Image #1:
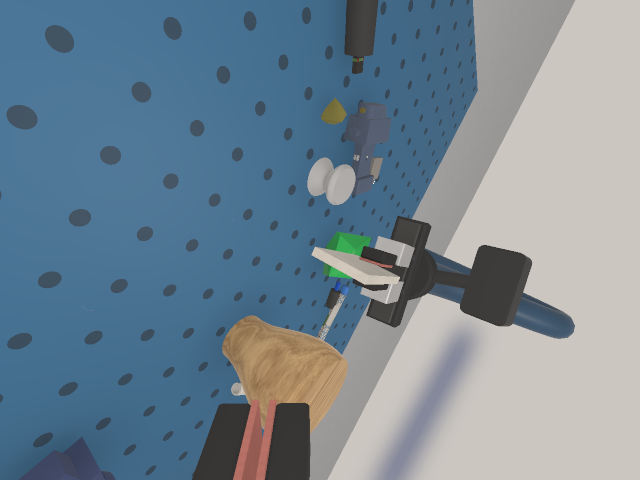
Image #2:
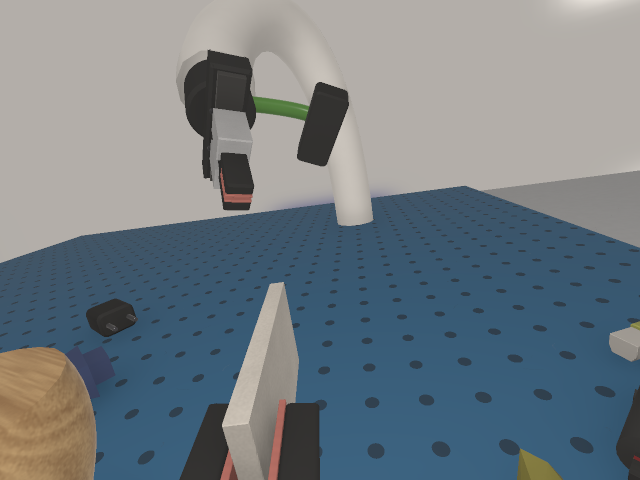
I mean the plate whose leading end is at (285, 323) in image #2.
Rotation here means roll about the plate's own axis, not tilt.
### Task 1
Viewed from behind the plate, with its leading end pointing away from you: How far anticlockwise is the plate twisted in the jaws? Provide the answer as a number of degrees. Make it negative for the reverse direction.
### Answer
8
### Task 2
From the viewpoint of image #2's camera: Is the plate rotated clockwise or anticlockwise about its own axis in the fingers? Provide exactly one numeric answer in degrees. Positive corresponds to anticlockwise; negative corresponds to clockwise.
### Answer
8
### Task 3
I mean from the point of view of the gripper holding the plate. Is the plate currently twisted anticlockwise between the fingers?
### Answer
yes
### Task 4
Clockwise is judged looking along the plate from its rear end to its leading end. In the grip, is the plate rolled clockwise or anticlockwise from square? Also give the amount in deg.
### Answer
anticlockwise, 8 degrees
